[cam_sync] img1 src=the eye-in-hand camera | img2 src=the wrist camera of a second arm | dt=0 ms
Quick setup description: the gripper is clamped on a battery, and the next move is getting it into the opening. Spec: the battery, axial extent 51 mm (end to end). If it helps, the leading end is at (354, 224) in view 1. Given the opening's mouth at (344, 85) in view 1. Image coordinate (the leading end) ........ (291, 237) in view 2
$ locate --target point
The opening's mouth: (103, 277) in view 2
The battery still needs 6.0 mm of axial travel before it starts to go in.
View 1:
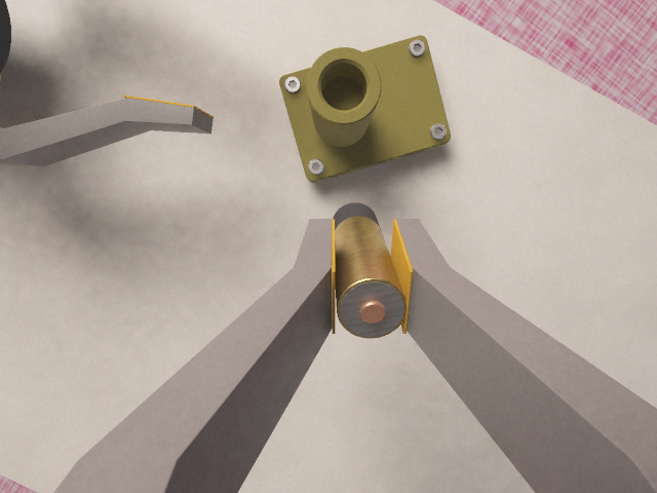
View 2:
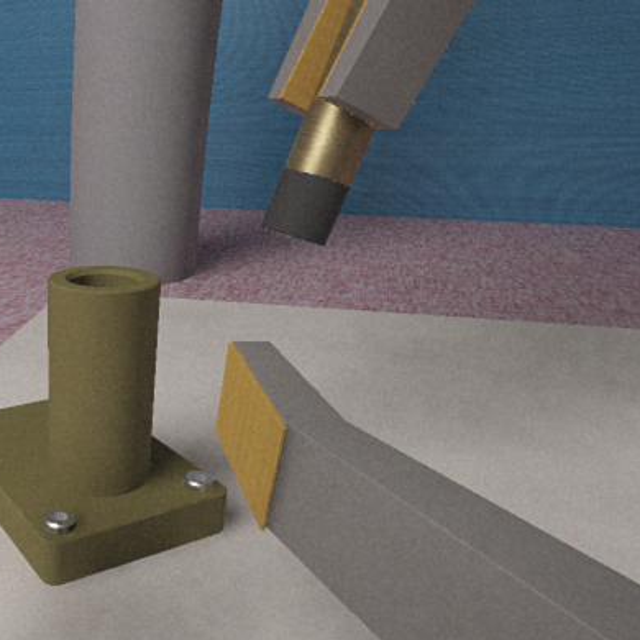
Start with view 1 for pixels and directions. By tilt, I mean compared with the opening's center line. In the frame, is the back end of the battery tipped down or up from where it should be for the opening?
down

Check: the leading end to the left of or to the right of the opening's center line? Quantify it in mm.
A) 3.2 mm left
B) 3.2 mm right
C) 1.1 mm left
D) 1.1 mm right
B

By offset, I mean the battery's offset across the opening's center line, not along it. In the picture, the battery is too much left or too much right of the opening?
Too much right

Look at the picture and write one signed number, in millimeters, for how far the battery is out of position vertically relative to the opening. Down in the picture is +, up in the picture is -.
+43.7 mm

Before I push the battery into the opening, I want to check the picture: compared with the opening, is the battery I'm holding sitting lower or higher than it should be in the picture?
lower

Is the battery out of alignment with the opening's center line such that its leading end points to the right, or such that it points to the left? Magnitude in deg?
Left, 1 degree

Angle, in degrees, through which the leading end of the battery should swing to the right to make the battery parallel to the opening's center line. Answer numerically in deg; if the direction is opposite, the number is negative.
1
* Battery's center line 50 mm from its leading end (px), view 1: (372, 310)
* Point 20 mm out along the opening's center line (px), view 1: (345, 63)
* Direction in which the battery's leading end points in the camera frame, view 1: [-0.02, -0.40, 0.91]
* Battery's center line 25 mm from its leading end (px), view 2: (340, 121)
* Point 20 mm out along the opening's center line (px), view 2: (106, 179)
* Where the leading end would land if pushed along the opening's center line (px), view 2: (288, 264)
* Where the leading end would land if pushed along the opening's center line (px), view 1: (353, 223)
